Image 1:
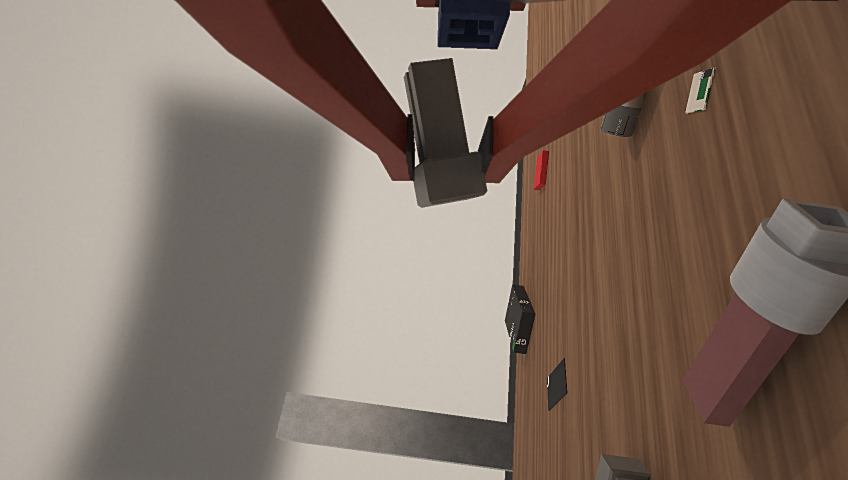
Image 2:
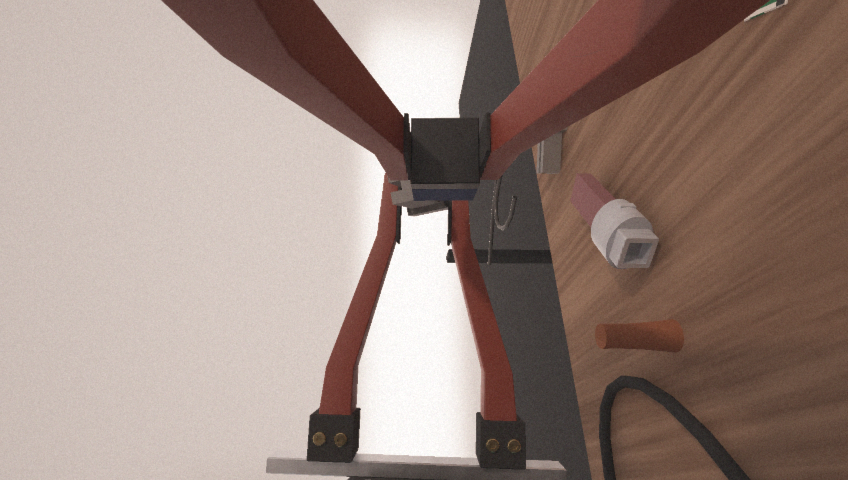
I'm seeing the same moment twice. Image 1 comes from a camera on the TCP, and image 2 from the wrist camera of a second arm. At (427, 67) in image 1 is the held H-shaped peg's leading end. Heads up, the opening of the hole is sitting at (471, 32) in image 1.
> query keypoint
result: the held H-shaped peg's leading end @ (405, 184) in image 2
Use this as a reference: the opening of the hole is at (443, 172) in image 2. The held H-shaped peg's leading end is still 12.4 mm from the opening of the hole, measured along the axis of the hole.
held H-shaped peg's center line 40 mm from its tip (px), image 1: (450, 196)
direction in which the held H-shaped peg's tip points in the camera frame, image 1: [-0.18, -0.98, -0.05]
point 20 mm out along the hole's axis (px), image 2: (441, 186)
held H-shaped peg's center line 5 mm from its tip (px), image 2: (409, 185)
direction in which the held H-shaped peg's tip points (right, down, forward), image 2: [-0.22, 0.01, -0.97]
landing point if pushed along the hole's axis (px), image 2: (404, 175)
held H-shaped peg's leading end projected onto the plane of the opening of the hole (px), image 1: (428, 29)
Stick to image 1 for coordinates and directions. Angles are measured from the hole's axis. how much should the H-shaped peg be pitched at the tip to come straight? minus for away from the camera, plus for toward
-9°
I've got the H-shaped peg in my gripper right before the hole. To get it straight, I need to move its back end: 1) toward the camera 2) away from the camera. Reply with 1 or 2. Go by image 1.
1
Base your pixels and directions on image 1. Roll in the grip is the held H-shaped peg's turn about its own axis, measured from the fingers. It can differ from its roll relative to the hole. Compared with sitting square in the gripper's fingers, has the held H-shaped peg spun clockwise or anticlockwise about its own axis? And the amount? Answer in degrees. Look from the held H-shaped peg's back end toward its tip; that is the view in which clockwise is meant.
clockwise, 13°
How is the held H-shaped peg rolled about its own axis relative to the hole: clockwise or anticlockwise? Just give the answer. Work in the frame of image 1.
clockwise
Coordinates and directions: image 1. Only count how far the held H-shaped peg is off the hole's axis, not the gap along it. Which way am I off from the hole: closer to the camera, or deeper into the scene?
Closer to the camera.
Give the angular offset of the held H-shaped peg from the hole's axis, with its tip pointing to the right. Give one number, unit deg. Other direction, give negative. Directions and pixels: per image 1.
-12
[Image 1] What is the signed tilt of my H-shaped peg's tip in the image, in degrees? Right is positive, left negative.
-12°
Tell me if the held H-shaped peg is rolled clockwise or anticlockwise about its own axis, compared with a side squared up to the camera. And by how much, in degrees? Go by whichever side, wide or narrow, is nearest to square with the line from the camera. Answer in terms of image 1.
clockwise, 16°
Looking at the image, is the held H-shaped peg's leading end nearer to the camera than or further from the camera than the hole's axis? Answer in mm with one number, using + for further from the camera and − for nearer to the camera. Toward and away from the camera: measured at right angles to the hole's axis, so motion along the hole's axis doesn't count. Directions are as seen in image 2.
-0.3
